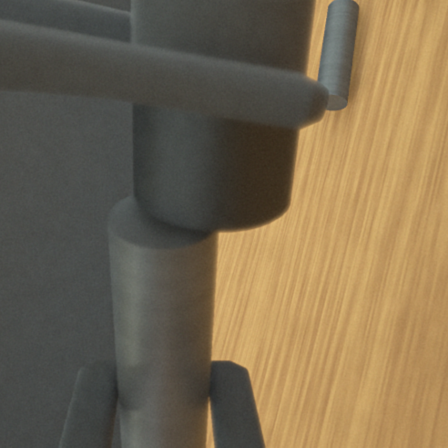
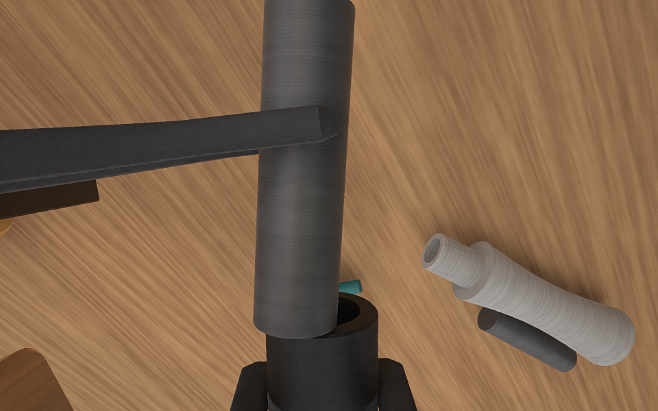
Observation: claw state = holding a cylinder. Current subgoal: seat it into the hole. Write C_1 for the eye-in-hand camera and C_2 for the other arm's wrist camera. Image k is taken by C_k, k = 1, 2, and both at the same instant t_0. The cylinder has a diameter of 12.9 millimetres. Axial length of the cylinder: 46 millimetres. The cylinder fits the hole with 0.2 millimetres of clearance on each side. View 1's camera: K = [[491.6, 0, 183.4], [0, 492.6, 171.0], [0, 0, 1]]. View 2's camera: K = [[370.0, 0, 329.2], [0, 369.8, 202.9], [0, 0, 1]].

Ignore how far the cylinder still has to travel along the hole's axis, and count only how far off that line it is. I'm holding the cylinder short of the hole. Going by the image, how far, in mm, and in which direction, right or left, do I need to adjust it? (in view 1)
6 mm, right

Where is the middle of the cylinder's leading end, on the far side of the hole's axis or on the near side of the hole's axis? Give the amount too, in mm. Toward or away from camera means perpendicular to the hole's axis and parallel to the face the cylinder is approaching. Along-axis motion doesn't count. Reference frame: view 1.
4 mm to the near side

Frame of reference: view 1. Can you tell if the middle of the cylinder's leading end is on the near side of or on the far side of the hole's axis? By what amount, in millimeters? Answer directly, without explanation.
4 mm to the near side

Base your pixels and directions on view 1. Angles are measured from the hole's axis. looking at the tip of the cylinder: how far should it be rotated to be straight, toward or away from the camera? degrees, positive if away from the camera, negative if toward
+3.9°

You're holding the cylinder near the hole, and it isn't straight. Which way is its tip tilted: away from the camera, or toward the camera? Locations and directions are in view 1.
toward
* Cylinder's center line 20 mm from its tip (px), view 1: [164, 343]
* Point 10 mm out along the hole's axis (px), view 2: [320, 252]
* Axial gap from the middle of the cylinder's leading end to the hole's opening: 1 mm
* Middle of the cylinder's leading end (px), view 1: [163, 216]
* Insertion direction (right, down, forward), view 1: [0.03, -0.92, -0.39]
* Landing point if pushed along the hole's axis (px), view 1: [164, 209]
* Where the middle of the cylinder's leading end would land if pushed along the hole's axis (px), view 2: [295, 325]
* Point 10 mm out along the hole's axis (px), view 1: [207, 263]
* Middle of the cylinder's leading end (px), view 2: [295, 319]
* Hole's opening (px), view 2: [321, 309]
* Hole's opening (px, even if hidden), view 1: [211, 194]

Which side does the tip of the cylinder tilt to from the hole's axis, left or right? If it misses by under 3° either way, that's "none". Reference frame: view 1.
none
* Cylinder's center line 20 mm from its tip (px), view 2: [301, 191]

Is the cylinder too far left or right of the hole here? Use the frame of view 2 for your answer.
left

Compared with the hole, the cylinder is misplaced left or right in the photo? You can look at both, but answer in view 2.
Left
